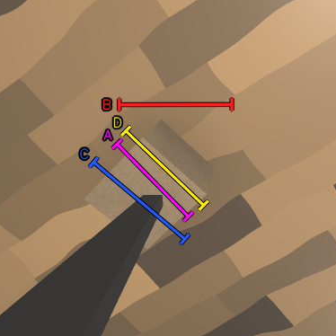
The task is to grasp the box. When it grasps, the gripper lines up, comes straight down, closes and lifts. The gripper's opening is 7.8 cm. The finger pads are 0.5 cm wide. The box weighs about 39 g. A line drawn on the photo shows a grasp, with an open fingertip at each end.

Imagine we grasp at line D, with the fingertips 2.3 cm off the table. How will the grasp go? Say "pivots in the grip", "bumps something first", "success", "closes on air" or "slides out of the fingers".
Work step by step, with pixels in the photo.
Open fingertips: (125, 130) and (203, 205)
Way in: clear.
The fingers overlap it by 2.4 cm from their tips.
Width at the pads: 5.4 cm
Once gripped, the pads press on it head-on.
Weight: about 39 g
Center of mass: (154, 181), 1.3 cm horizontally from the middle of where it's gripped
The pads can hold that.
Answer: success
